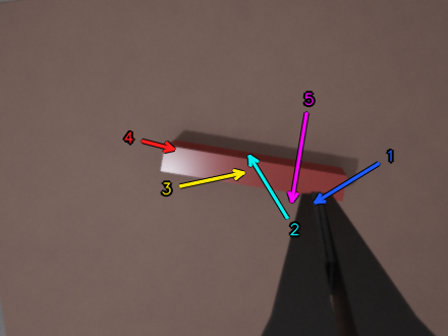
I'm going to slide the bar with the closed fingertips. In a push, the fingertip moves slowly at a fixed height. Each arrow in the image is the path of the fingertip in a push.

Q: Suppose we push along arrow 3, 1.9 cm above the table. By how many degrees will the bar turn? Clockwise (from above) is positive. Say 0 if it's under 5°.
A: 10
